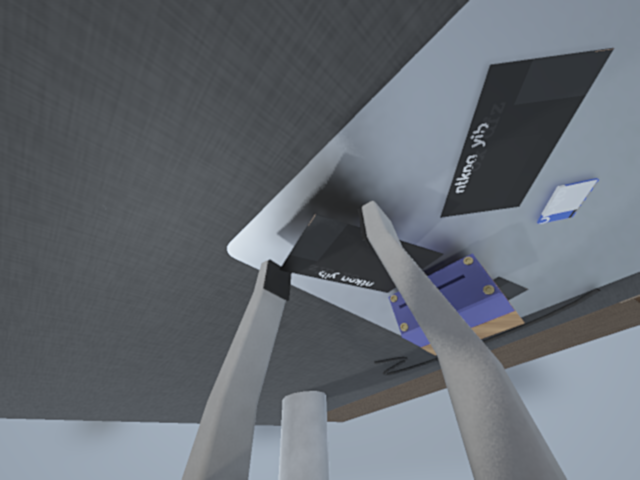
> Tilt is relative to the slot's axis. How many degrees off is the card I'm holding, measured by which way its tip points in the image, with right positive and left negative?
22°

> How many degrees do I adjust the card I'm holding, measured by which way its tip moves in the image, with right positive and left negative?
-22°

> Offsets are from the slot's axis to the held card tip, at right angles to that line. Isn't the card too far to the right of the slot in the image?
Yes

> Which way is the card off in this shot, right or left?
It's off to the right.

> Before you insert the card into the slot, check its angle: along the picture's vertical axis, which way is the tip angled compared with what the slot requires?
Up

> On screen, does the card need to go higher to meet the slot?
Yes

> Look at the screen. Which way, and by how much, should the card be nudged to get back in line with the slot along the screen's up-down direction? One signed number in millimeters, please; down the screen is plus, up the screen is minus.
-4.5 mm

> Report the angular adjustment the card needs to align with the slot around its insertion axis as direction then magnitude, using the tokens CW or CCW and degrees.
CCW 7
